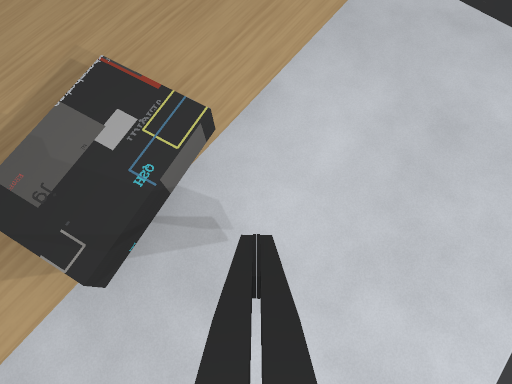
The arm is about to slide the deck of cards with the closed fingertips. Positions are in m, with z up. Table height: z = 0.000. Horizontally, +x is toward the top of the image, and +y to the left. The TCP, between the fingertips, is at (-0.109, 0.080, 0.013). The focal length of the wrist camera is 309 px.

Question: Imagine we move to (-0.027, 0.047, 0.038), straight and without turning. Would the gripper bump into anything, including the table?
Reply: No

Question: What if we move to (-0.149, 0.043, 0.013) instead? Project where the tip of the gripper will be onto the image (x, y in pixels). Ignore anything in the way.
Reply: (352, 345)
